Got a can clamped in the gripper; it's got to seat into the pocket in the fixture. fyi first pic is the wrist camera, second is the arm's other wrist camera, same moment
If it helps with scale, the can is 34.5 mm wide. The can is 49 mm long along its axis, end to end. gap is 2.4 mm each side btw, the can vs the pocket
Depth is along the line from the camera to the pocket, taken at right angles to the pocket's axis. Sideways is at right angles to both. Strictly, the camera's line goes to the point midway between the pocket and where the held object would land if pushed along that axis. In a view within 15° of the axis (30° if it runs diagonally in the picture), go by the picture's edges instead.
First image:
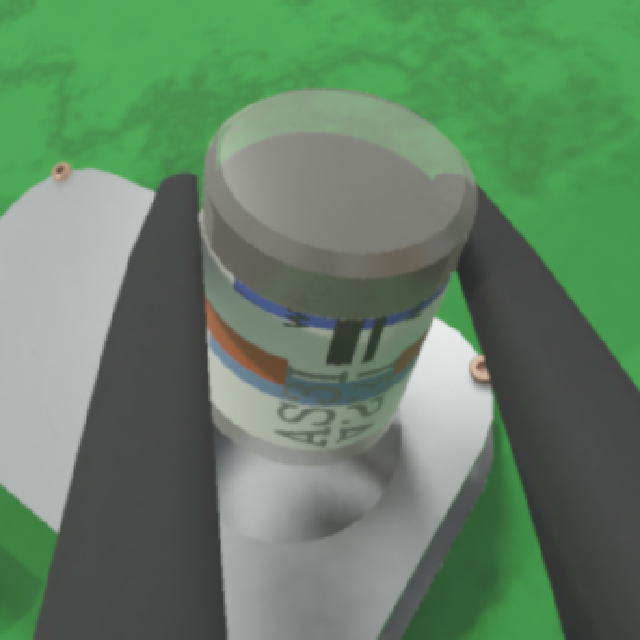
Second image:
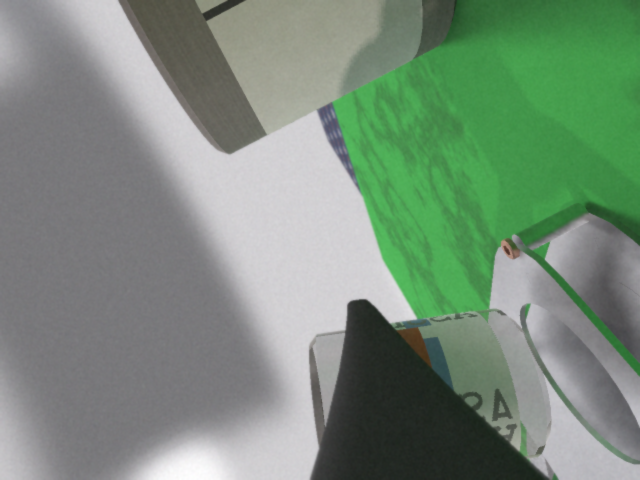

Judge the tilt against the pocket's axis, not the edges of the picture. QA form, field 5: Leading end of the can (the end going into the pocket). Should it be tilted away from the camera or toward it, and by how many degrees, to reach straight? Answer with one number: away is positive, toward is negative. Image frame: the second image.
-9°

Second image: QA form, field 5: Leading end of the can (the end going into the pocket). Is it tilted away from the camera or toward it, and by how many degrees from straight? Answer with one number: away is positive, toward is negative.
9°

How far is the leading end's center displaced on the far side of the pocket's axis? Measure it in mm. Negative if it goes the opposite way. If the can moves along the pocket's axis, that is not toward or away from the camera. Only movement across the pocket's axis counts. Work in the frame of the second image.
0

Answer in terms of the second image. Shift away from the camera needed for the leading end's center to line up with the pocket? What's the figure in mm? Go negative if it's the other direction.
0

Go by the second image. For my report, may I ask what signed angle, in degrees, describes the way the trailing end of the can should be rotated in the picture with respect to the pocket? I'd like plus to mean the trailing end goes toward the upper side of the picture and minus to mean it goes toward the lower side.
-16°

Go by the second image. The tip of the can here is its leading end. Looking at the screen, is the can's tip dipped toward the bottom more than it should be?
Yes

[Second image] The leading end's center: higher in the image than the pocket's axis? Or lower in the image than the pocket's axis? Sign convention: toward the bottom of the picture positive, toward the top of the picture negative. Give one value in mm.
-5

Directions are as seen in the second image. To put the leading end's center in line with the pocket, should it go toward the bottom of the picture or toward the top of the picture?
down
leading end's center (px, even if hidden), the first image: (293,376)
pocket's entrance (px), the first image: (286,427)
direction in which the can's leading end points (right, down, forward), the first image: [0.00, 0.71, 0.70]
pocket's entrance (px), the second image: (573,378)
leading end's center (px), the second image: (517,377)
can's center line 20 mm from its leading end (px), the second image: (435,389)
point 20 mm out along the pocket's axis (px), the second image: (497,416)
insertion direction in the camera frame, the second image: [0.89, -0.46, -0.02]
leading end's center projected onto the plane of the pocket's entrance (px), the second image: (557,357)
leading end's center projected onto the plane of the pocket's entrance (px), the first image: (304,404)
